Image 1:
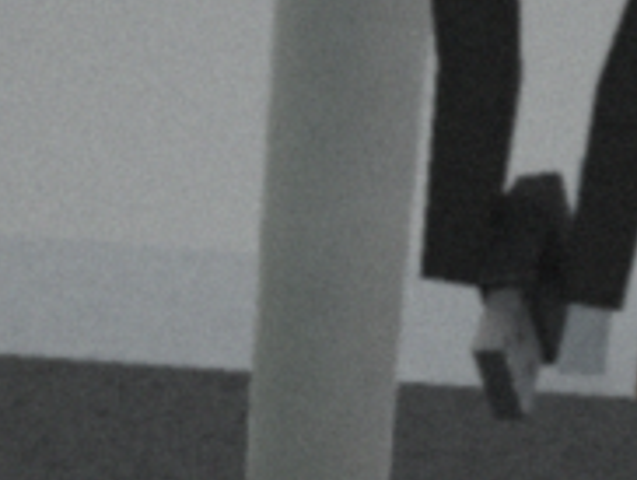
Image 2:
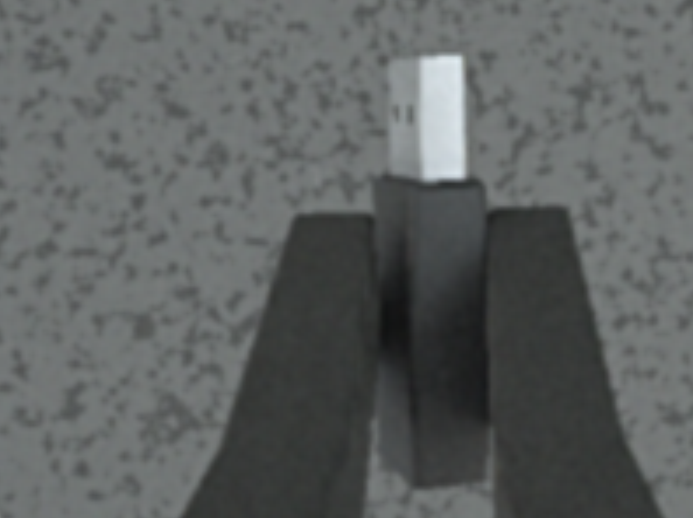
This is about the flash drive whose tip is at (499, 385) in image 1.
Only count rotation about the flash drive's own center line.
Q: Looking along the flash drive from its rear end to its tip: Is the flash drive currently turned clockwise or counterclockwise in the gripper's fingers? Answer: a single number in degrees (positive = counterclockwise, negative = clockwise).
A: -18
